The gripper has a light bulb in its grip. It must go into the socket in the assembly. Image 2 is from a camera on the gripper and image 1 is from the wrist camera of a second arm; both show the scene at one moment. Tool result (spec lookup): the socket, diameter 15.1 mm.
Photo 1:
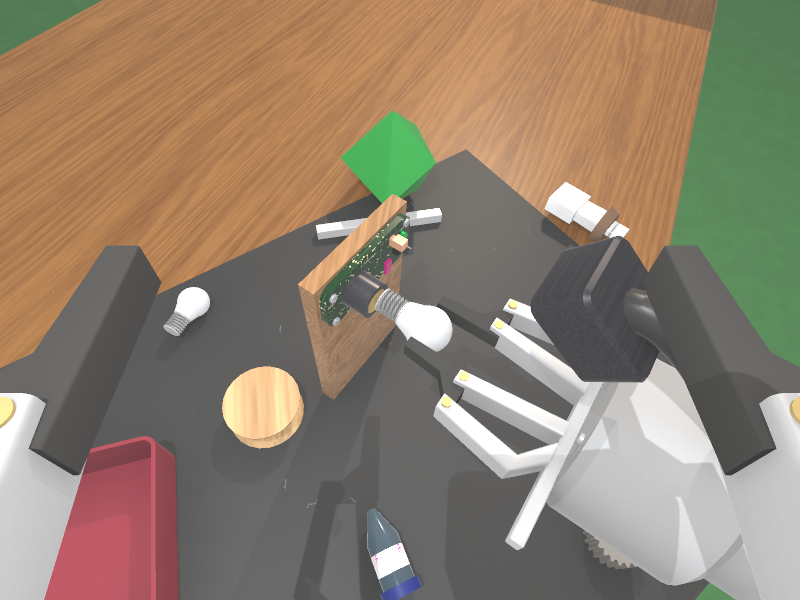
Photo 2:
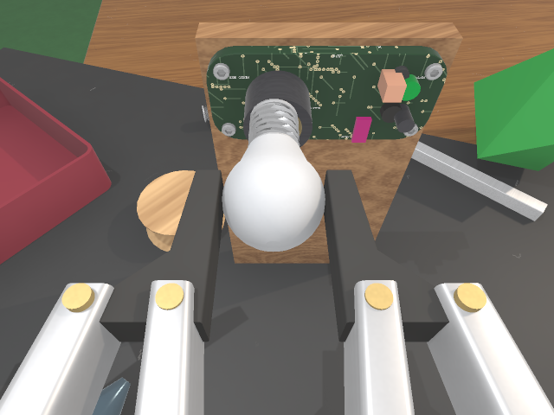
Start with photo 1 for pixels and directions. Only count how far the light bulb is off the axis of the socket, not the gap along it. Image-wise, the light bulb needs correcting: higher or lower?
Lower
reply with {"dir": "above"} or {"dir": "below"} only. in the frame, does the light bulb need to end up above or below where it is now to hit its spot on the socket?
{"dir": "below"}
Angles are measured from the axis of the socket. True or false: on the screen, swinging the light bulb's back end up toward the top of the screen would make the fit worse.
False
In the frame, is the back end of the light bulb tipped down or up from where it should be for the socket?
down
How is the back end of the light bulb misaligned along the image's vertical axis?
Tilted down
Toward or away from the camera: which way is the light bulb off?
Toward the camera
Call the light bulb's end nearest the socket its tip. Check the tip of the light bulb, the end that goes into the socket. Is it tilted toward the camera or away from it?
Toward the camera
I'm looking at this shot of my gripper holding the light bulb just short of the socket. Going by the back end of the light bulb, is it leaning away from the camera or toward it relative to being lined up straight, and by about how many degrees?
Away from the camera, 2°
